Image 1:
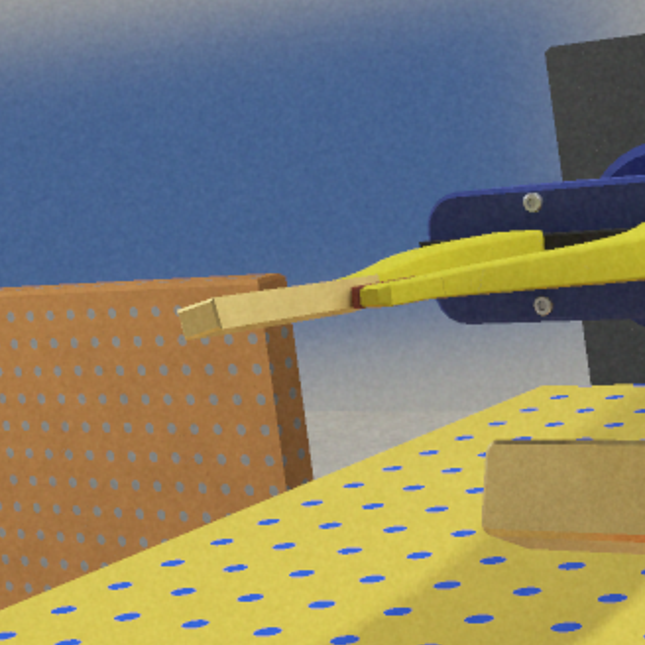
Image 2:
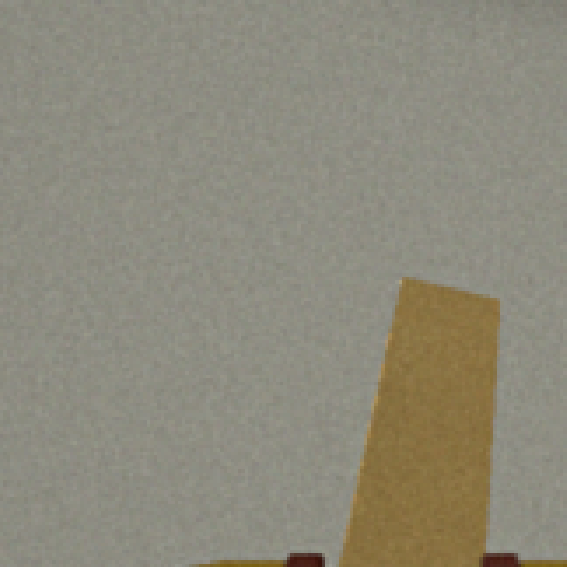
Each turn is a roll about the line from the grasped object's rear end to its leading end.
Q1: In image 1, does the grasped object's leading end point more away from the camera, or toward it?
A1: toward

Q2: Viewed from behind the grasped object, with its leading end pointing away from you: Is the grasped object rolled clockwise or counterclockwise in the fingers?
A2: clockwise

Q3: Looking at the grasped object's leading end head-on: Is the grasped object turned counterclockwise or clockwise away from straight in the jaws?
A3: counterclockwise

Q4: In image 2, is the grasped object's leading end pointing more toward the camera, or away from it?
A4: away

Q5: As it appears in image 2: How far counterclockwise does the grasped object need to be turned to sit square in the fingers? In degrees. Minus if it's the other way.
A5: 14

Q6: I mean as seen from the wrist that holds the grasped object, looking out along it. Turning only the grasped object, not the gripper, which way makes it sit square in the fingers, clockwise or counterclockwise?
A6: counterclockwise
